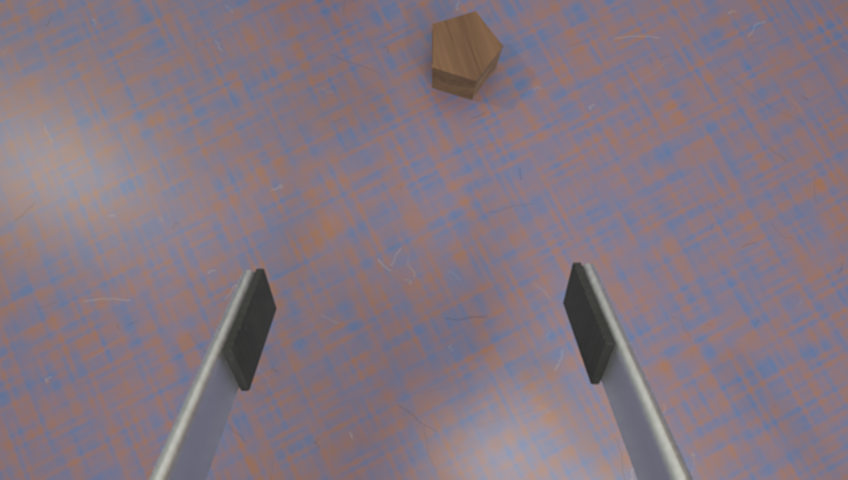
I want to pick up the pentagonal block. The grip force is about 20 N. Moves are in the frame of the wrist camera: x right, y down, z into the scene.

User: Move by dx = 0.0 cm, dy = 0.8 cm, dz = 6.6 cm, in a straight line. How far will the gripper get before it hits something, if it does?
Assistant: All the way

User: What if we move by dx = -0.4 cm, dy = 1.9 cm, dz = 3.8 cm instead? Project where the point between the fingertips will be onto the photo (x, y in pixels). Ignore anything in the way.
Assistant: (408, 327)

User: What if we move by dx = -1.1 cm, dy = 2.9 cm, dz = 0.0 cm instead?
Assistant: (378, 391)

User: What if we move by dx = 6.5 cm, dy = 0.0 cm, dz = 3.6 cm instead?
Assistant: (601, 275)

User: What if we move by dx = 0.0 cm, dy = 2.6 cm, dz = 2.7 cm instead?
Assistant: (419, 353)

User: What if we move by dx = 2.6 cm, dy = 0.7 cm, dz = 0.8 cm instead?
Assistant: (507, 307)

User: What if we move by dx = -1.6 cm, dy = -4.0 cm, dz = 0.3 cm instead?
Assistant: (361, 142)

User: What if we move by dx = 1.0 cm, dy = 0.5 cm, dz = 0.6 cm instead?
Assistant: (454, 300)

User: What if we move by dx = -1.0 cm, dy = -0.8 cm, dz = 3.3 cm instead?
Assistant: (391, 254)
